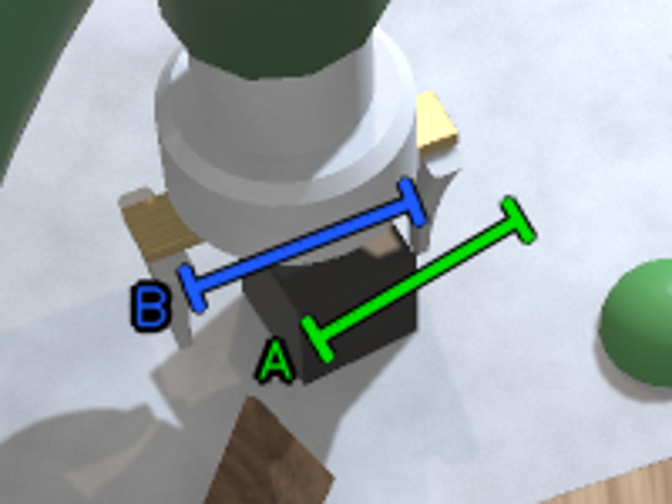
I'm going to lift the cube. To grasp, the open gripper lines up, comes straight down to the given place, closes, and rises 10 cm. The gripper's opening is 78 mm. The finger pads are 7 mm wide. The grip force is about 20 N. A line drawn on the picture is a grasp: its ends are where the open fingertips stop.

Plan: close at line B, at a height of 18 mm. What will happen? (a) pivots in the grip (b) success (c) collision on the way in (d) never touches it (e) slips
b
